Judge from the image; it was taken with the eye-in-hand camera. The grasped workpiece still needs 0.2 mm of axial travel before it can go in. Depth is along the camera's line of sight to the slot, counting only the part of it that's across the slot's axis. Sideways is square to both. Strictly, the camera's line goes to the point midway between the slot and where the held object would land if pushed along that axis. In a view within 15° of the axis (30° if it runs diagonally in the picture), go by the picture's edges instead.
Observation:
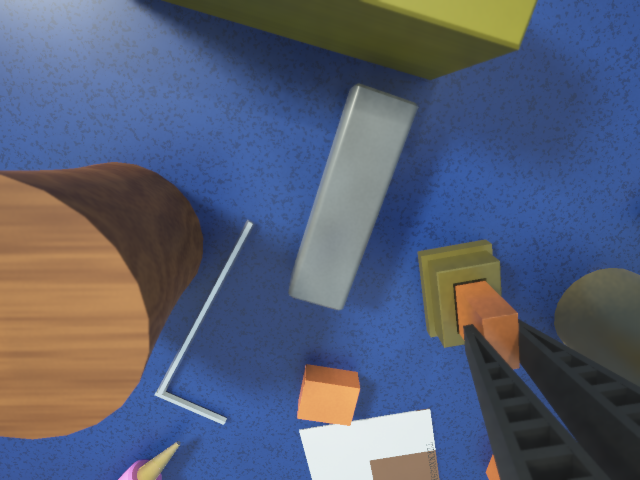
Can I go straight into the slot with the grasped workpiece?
Yes. It's lined up and straight, so guide it straight in.
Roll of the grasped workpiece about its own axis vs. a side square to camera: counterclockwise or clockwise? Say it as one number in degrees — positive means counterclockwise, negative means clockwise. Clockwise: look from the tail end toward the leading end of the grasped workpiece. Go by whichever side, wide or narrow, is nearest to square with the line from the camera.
-29.7
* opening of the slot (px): (471, 306)
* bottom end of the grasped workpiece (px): (471, 307)
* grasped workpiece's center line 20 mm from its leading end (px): (500, 343)
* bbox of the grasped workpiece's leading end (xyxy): [455, 280, 487, 333]
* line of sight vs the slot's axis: 35.3°
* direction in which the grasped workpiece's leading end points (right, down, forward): [-0.01, -0.30, 0.96]
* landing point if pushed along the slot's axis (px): (471, 307)
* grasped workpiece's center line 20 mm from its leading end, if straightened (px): (500, 343)
